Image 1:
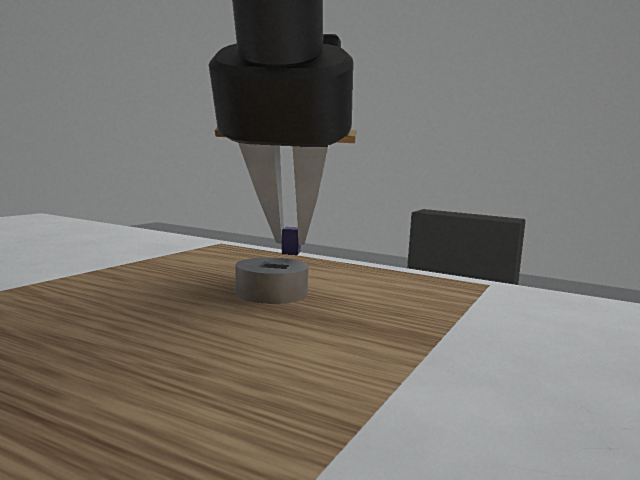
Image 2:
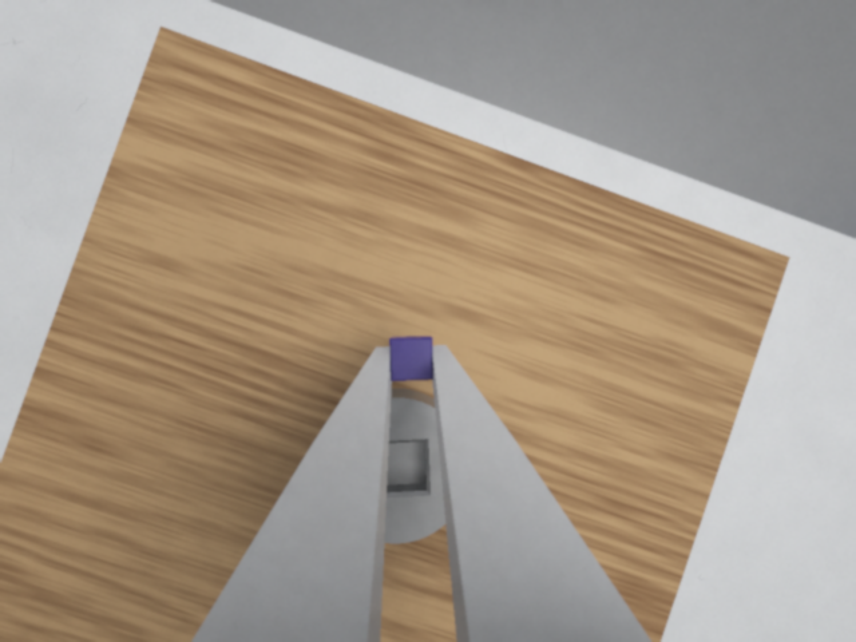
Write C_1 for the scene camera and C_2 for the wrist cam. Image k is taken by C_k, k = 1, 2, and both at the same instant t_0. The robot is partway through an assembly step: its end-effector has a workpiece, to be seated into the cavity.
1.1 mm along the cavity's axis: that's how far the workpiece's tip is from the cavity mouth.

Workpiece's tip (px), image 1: (291, 253)
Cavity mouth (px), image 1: (274, 265)
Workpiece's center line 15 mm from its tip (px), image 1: (291, 236)
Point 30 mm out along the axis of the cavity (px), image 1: (276, 227)
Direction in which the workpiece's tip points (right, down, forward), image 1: [-0.05, 0.98, 0.17]
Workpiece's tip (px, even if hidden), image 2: (411, 354)
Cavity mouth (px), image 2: (401, 468)
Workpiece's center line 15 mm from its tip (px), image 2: (411, 357)
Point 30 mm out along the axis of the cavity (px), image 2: (399, 503)
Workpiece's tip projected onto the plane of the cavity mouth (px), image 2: (411, 354)
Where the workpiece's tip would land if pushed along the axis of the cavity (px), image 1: (290, 254)

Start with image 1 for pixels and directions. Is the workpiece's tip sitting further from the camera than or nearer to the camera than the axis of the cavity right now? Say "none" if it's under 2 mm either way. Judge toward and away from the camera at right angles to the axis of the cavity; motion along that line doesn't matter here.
Further

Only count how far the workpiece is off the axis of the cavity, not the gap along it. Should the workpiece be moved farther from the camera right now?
No

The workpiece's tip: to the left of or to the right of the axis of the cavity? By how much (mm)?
12.8 mm right

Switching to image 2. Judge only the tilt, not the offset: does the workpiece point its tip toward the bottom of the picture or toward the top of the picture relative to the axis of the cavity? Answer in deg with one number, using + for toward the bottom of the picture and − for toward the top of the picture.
0
